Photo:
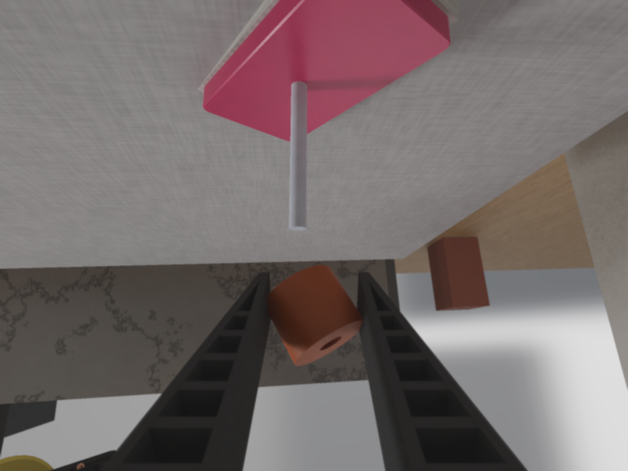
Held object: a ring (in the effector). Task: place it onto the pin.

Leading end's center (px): (298, 287)
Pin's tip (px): (297, 228)
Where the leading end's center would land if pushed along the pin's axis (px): (298, 221)

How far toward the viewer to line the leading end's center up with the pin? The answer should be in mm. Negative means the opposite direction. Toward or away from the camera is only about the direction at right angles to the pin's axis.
-10.6

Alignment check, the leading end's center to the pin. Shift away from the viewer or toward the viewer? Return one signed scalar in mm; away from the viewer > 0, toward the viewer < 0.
10.6
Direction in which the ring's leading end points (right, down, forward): [-0.49, -0.75, 0.44]

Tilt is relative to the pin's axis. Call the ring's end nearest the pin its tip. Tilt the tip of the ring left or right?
Right

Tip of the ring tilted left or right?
Left

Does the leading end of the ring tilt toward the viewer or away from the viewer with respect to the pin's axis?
Away

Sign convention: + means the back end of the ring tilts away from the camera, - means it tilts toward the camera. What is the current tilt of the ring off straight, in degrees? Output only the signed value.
-19
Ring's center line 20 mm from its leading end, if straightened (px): (297, 351)
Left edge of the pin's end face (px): (289, 228)
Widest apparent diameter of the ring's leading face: 76 px
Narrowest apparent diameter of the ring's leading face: 26 px
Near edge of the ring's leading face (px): (292, 274)
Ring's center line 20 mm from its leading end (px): (329, 340)
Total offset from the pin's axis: 10.6 mm
